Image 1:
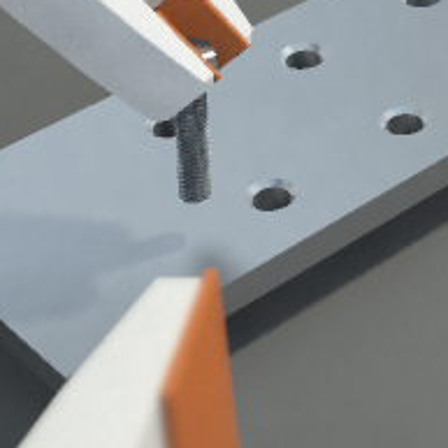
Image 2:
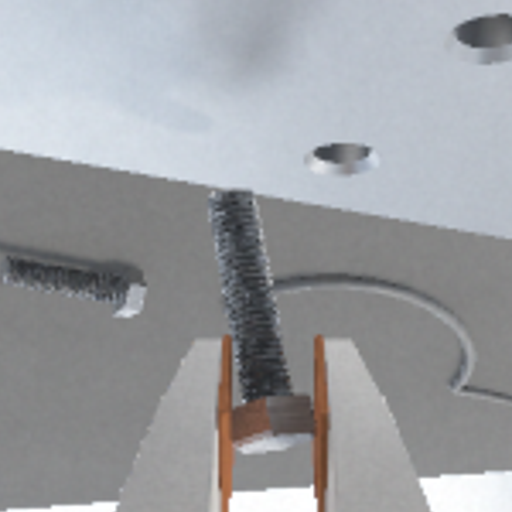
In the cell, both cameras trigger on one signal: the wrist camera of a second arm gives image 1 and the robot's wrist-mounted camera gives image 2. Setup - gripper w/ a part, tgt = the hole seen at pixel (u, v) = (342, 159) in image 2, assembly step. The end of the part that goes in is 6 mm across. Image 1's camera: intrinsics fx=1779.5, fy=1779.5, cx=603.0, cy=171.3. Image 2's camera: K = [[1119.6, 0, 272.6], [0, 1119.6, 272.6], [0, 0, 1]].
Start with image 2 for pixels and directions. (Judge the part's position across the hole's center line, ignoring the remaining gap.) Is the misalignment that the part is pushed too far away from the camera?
No
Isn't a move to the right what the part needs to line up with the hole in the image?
Yes
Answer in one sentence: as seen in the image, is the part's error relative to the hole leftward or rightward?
Its error is leftward.
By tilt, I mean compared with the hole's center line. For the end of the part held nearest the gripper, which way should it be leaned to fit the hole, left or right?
left
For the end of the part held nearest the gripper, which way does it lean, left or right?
right
